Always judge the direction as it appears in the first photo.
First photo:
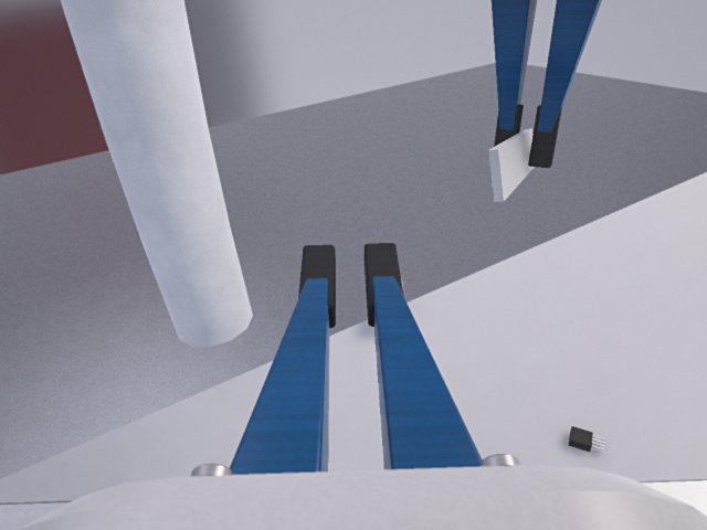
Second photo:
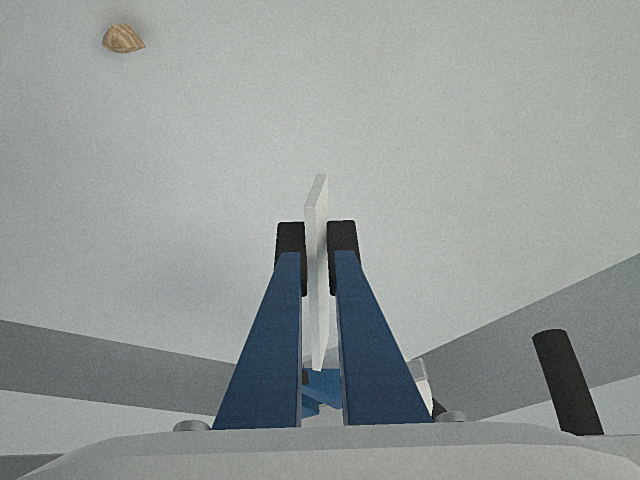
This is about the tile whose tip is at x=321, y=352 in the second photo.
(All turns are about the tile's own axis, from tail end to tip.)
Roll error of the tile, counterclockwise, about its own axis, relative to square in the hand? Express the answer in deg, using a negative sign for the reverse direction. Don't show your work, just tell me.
13.1
